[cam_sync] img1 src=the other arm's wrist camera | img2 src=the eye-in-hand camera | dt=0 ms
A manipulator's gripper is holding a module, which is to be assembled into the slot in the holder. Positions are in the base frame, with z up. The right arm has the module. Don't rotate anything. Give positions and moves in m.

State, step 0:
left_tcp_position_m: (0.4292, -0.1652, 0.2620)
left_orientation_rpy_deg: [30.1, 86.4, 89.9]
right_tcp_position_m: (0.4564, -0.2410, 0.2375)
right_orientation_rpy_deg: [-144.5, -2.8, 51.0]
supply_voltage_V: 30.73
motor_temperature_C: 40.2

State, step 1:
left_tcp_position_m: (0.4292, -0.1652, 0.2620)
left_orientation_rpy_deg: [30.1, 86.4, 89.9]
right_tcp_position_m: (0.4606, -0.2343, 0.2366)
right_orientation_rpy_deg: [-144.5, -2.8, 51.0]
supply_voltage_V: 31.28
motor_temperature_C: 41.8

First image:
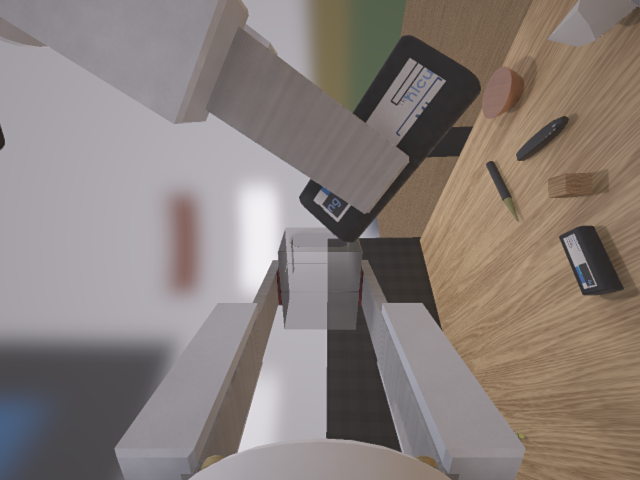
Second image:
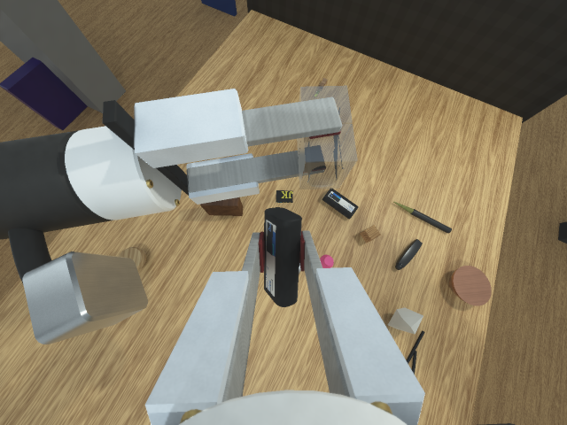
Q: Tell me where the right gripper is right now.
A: (0.4606, -0.2343, 0.2366)
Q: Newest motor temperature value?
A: 41.8 C
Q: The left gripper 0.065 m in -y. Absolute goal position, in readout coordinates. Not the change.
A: (0.4292, -0.2302, 0.2620)
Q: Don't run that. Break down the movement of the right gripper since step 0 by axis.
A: (0.0042, 0.0067, -0.0009)
